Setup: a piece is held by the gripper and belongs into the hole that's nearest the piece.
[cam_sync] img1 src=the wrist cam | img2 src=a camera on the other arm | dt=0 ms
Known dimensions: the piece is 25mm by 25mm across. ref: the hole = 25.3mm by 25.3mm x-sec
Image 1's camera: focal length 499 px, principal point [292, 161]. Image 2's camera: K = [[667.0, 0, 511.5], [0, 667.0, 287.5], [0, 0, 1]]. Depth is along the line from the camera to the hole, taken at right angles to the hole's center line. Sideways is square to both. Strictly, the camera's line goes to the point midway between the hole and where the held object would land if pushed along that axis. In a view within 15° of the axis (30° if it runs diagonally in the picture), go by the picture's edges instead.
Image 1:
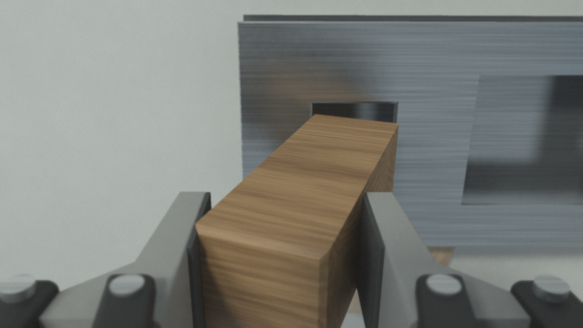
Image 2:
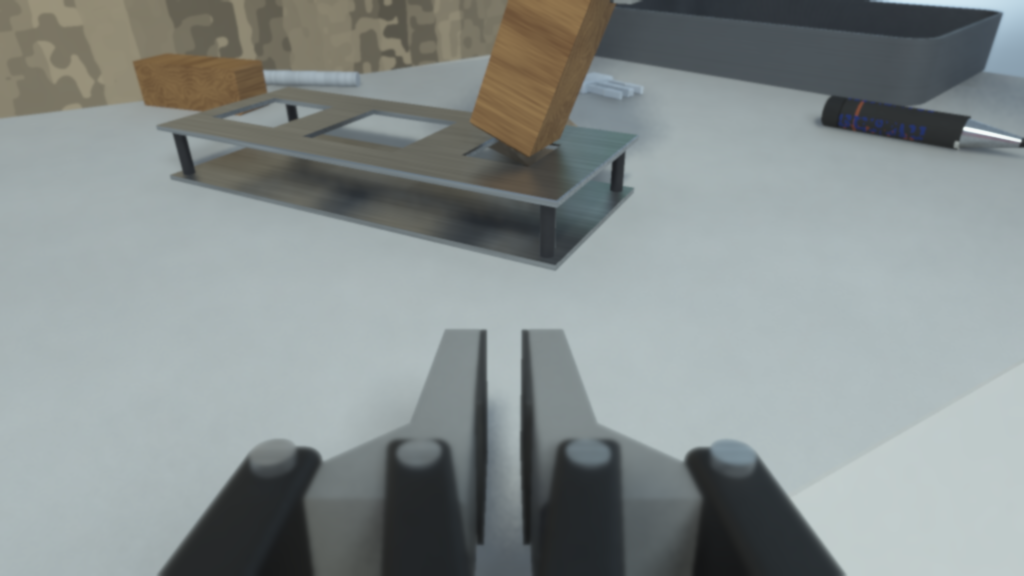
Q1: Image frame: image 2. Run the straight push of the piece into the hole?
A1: No. Swing the piece's rear end 19° left and 9° farther from the camera, pivoting on its tip. Move the piece 1.0 mm left and 2.4 mm closer to the camera. Then push it straight in.
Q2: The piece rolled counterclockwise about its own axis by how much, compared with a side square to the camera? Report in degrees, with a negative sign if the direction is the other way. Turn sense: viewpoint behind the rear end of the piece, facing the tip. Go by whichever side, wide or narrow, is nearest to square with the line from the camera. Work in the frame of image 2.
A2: -21
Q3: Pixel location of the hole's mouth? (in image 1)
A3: [352, 143]
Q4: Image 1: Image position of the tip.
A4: [354, 157]
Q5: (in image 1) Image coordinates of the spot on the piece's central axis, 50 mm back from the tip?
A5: [298, 239]
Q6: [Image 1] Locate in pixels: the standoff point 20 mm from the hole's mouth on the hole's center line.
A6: [361, 167]
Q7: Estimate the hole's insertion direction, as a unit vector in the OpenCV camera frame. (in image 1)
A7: [-0.01, -0.37, 0.93]
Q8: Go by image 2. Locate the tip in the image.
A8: [515, 133]
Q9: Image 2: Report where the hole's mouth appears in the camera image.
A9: [512, 149]
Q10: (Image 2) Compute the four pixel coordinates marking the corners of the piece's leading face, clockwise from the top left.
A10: [473, 125], [504, 111], [554, 140], [526, 156]
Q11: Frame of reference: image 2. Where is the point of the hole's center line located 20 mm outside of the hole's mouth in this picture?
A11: [511, 93]
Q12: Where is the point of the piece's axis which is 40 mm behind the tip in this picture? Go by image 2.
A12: [555, 24]
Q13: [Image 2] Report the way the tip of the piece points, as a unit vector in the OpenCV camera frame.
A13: [-0.32, 0.74, 0.59]
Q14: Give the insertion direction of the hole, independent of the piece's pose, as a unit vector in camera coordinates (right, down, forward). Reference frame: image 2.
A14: [0.01, 0.87, 0.50]
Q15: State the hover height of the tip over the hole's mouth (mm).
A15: 5.3 mm
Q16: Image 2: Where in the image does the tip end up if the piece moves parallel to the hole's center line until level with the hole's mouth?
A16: [515, 147]
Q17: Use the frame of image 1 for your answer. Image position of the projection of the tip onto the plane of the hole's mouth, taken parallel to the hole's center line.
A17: [352, 150]
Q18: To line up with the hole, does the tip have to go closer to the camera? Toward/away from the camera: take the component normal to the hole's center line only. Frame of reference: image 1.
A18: yes
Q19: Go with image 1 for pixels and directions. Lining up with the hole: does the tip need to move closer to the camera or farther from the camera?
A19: closer
